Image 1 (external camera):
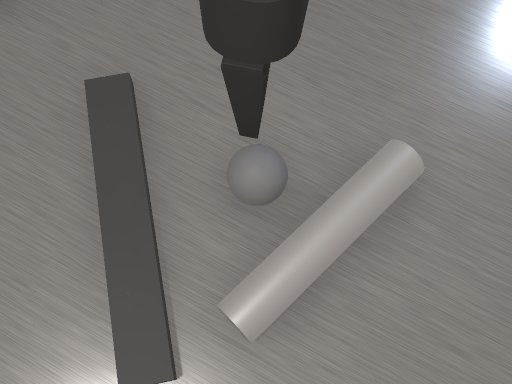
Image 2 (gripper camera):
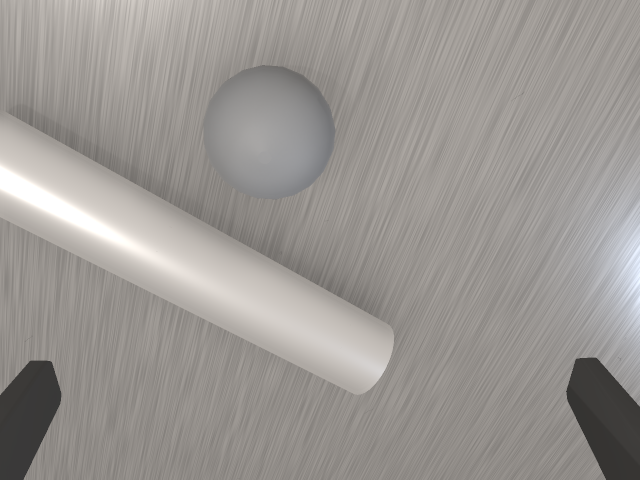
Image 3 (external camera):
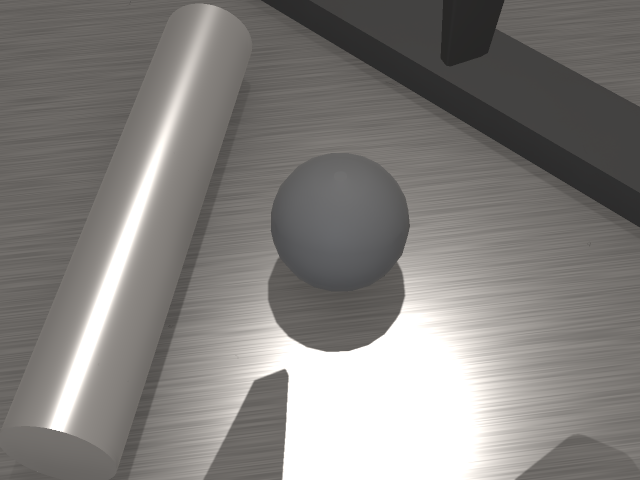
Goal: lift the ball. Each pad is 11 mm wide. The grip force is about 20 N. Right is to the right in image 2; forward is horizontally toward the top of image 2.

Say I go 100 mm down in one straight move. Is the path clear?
Yes
